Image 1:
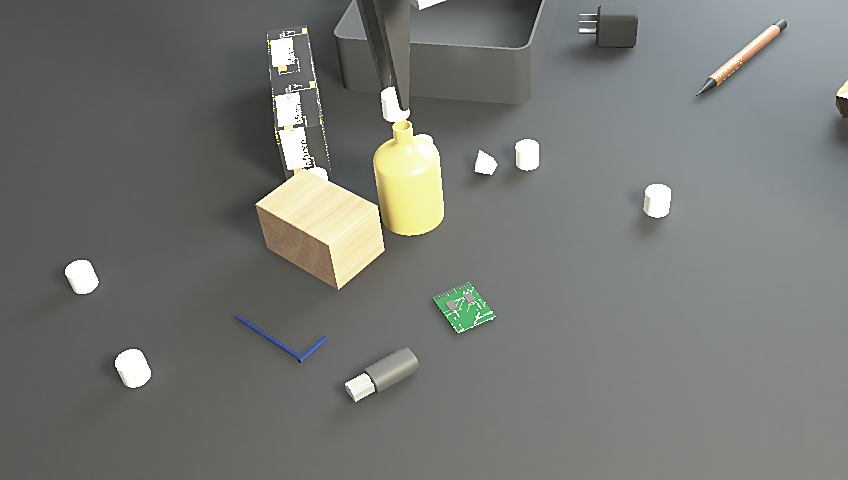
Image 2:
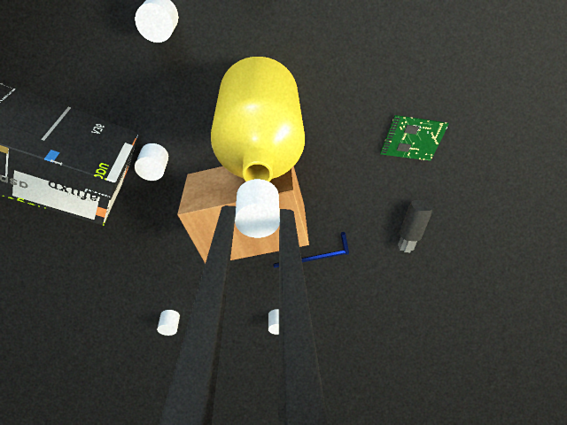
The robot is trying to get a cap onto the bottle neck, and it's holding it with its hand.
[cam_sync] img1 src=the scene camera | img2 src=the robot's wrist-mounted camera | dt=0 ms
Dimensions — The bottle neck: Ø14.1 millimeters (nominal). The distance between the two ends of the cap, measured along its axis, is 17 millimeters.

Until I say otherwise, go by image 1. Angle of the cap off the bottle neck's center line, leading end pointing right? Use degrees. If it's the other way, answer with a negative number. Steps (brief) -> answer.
Leading end at (396, 114)
10 mm back along its center line: (395, 102)
If it were straight, that would be at (394, 102)
The difference has a component of 0.3 px right
At about 1.44 px/mm, that's 0.3 / 1.44 = 0.2 mm
Its back end leans asin(0.2 / 10) = 1° that way, so its leading end points left
Answer: -1
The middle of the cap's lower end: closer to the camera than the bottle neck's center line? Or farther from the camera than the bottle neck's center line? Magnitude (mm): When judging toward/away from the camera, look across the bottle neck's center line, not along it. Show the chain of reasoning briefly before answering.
Image 1: leading end at (396, 114), bottle neck at (402, 125)
Image 2: leading end at (257, 195), bottle neck at (257, 174)
Let g be the gap along the axis, d the offset away from image 1's camera, and s the offset to the right in image 1
s ≈ -3.1 mm
In image 1 it looks 8.2 mm out along the axis: 0.81 g + 0.58 d = 8.2
In image 2 it looks 0.2 mm across the axis (right is positive): -0.88 d + 0.47 s = 0.2
Solving: g = 11.5 mm, d = -1.9 mm
Answer: 1.9 mm closer
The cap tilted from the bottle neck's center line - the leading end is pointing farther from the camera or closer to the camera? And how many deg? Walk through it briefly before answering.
If it were straight, the cap would be seen about 55° from end-on
It's seen about 55° from end-on
Its back end leans 55 - 55 = 0°
Answer: 0 degrees
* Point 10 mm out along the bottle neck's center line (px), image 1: (400, 114)
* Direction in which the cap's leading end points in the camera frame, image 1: [0.06, 0.73, 0.68]
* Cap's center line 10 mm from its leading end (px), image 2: (257, 210)
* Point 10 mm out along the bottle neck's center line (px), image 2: (257, 187)
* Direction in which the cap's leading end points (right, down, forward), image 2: [-0.05, -0.64, 0.76]
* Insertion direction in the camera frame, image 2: [-0.04, -0.66, 0.75]
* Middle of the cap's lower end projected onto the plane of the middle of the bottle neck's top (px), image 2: (257, 180)
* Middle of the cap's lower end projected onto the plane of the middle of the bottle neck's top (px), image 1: (398, 127)
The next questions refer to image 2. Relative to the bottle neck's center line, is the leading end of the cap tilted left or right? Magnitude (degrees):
0 degrees
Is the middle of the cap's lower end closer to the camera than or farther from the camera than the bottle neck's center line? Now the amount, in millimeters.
3.6 mm farther
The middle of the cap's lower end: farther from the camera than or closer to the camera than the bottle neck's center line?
Farther
